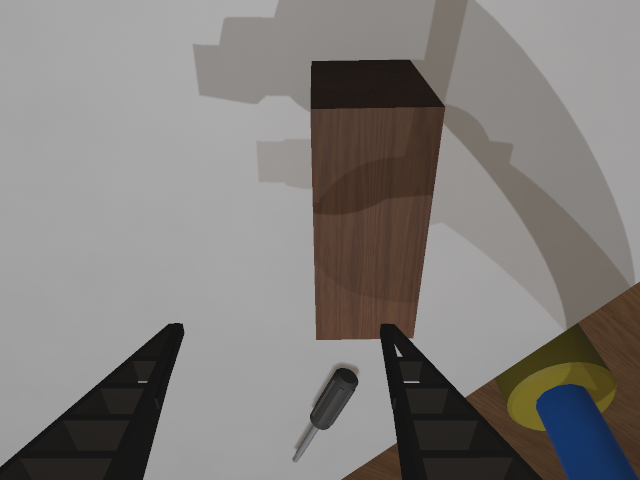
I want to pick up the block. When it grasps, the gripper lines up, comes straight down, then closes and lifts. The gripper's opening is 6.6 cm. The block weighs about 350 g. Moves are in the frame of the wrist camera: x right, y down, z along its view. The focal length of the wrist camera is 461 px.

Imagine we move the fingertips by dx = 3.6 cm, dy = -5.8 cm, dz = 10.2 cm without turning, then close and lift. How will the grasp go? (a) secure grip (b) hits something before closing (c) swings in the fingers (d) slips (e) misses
a
